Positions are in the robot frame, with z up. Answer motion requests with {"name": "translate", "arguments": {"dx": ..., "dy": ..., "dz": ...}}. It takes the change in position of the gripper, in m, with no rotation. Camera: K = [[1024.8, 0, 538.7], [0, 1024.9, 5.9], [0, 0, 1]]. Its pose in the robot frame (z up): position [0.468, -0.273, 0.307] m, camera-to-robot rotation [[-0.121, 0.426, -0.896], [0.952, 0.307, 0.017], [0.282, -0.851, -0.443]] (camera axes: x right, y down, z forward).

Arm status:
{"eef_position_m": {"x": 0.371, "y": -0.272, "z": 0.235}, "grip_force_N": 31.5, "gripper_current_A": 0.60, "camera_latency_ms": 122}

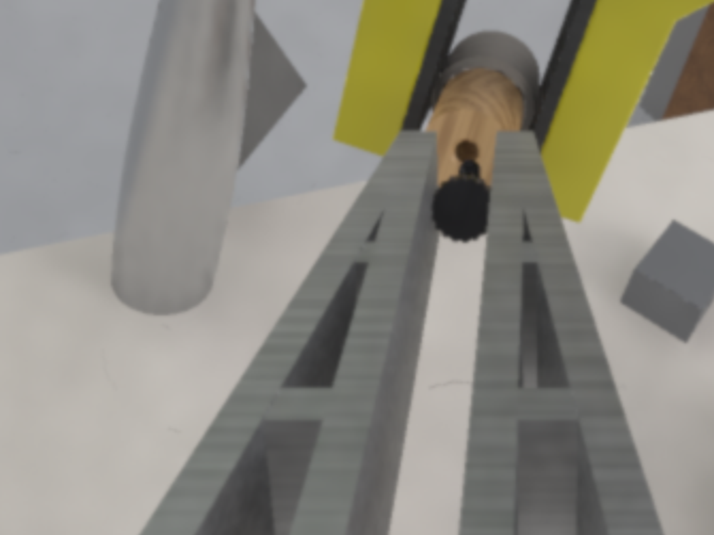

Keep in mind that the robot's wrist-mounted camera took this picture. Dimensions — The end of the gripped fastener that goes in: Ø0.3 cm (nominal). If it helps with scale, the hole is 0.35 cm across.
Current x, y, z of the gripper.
{"x": 0.371, "y": -0.272, "z": 0.235}
